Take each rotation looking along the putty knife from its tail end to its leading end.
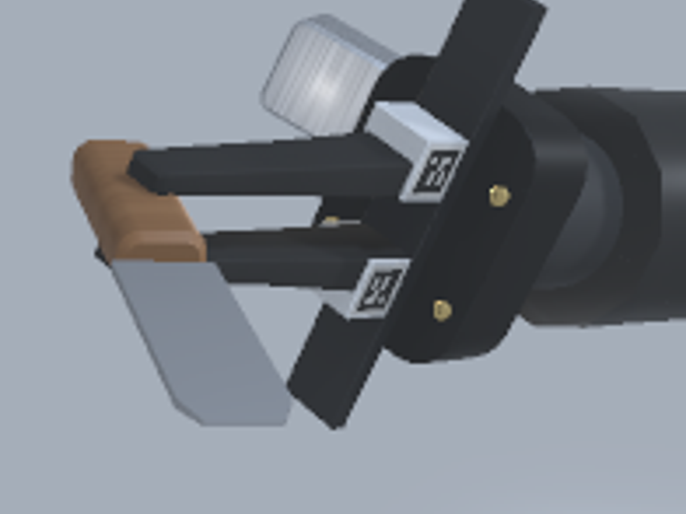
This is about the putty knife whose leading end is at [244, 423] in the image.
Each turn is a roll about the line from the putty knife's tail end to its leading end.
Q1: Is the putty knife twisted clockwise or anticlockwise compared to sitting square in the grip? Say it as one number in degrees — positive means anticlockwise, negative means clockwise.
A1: -14

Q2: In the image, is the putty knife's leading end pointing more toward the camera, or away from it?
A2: Toward

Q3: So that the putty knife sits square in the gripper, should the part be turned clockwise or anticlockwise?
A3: Anticlockwise
